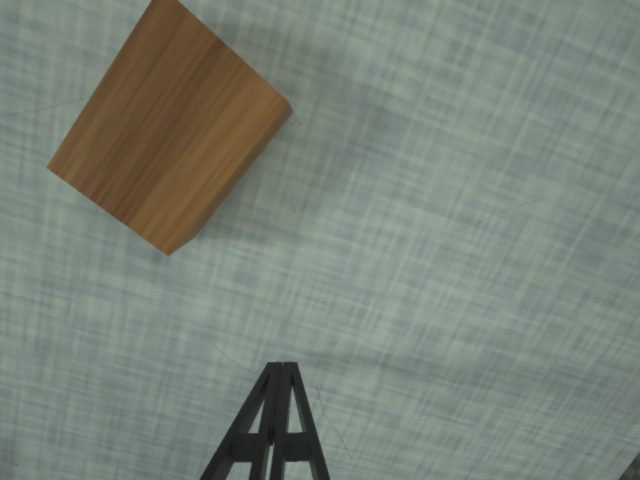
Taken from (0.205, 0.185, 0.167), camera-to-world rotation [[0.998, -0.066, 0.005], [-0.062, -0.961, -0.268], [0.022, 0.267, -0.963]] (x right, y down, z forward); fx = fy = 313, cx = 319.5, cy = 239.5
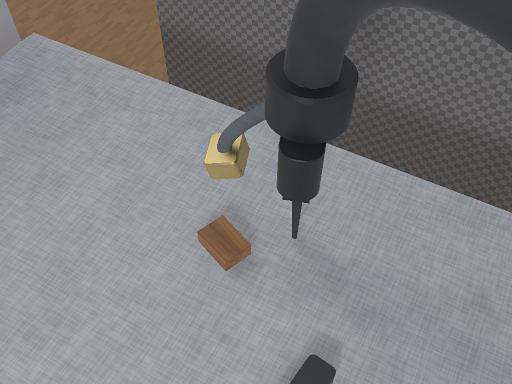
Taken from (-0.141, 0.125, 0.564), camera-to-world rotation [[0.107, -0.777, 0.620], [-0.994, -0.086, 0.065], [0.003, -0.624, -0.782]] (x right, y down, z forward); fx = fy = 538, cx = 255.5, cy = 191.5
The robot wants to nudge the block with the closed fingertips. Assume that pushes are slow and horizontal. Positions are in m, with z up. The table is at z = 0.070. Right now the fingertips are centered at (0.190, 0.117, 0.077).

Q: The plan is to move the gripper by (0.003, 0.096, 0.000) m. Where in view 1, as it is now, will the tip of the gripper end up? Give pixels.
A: (257, 40)

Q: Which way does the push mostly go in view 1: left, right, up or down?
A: up

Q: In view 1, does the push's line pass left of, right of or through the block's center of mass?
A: Right of it

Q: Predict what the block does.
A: It slides, and turns counterclockwise by about 35° (seen from above).
